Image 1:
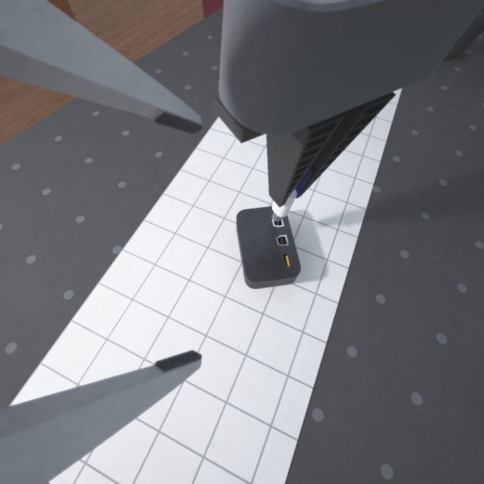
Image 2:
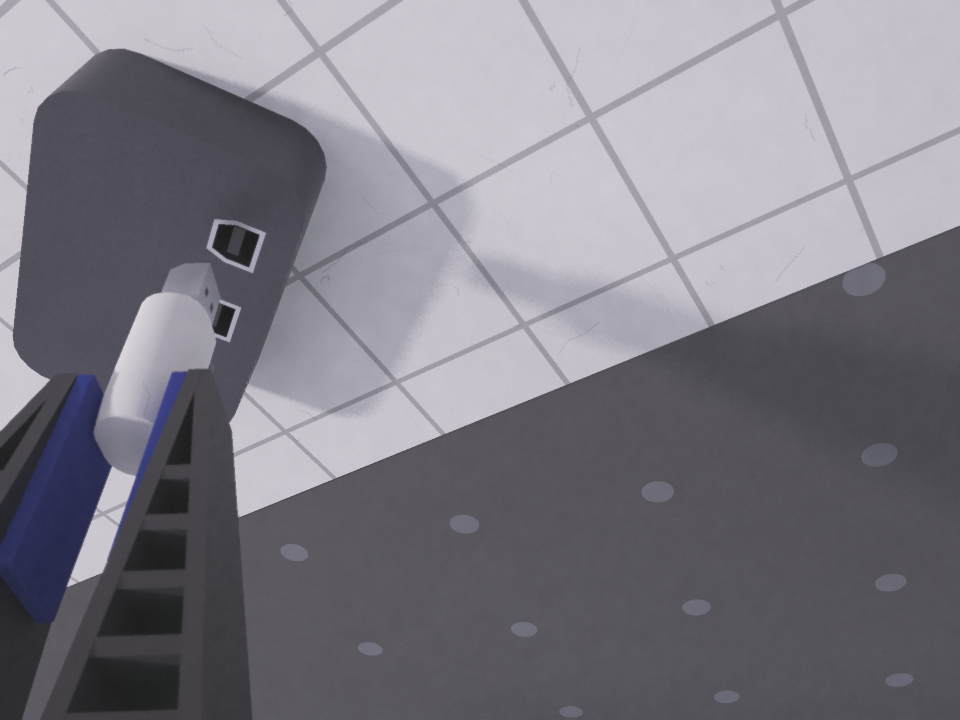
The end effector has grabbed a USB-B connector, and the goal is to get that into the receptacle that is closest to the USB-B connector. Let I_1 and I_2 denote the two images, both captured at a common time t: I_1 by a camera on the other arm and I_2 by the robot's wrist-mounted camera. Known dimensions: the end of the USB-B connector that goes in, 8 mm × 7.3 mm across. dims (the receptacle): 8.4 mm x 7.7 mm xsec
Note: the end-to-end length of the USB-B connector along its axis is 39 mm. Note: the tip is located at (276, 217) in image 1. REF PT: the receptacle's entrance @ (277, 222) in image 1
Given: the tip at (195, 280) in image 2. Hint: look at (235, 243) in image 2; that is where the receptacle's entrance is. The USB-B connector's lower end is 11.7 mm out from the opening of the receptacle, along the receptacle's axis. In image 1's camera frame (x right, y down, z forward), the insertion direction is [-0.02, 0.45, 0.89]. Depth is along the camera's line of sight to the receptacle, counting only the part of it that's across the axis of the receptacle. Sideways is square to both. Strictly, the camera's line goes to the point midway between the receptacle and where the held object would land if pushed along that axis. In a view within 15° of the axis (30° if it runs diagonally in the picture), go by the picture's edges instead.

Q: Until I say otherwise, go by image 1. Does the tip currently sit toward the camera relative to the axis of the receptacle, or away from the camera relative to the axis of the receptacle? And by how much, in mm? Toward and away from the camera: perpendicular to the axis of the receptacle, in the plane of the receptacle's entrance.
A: toward, 3.2 mm

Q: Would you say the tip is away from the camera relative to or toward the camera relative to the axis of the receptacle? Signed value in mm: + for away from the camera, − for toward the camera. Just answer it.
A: -3.2

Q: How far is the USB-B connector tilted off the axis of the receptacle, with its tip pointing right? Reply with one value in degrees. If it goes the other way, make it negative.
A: -6

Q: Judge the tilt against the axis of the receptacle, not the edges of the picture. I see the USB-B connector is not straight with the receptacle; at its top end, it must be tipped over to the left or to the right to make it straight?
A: It must be tipped to the left.

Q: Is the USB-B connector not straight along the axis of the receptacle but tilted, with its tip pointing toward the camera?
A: yes

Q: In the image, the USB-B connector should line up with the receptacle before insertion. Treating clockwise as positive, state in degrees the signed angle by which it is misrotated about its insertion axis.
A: -26°

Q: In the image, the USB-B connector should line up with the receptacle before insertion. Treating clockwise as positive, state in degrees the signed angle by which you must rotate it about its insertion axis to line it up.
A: +26°

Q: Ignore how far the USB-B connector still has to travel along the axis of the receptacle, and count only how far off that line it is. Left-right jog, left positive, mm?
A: -2.2 mm

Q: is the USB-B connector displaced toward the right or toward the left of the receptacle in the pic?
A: toward the left
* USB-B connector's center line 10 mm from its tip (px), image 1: (279, 211)
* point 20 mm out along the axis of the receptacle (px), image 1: (280, 210)
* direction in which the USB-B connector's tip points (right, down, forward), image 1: [-0.13, 0.45, 0.88]
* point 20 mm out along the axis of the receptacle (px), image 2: (200, 307)
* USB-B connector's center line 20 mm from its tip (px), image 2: (168, 357)
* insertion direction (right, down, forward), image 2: [0.08, -0.65, 0.76]
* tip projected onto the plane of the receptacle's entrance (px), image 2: (215, 244)
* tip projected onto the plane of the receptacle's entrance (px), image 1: (274, 224)
